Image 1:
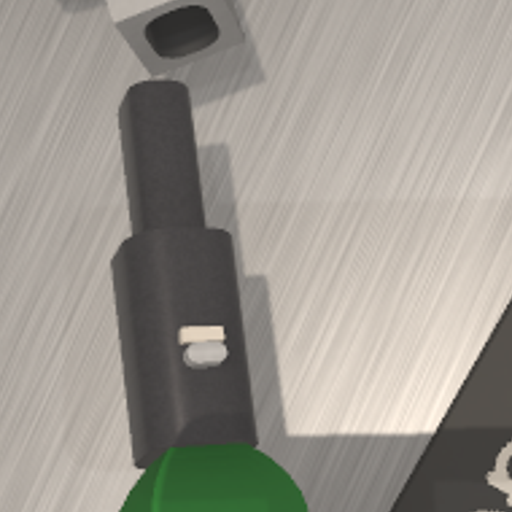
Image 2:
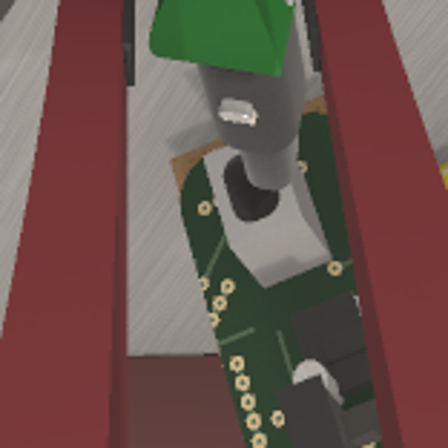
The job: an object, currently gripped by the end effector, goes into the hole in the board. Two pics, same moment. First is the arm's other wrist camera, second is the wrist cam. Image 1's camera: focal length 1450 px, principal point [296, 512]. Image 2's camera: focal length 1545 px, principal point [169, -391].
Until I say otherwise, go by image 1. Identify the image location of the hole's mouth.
[182, 32]

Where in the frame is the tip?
[152, 99]

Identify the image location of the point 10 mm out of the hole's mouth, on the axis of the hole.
[213, 132]

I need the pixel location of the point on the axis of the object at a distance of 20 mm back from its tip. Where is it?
[178, 312]

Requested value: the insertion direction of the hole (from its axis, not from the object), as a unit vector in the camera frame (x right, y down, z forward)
[-0.30, -0.94, 0.15]

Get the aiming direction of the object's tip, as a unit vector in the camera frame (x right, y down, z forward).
[-0.13, -0.98, 0.13]

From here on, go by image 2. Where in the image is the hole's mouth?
[251, 185]

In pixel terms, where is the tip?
[273, 157]

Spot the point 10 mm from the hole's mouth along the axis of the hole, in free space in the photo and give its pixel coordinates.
[227, 154]

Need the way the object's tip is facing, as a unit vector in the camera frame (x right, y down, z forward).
[0.15, 0.69, 0.70]

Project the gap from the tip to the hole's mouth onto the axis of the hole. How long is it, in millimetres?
5 mm

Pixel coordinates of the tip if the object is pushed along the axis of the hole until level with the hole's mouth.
[284, 173]

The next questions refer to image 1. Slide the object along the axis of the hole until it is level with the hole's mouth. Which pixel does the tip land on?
[137, 49]

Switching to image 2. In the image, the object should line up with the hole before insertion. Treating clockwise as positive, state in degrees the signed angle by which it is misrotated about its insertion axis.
+29.2°

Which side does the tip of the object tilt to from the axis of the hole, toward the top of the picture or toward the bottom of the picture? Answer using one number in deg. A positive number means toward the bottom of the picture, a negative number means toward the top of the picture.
2.5

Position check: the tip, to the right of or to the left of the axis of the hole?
Right

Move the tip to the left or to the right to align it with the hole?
Left

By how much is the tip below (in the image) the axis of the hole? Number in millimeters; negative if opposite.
-1

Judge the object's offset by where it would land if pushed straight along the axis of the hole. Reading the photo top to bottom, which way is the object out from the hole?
Toward the top

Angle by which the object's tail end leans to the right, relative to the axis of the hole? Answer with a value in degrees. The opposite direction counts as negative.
9.8

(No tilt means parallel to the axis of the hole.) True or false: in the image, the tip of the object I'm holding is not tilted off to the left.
False
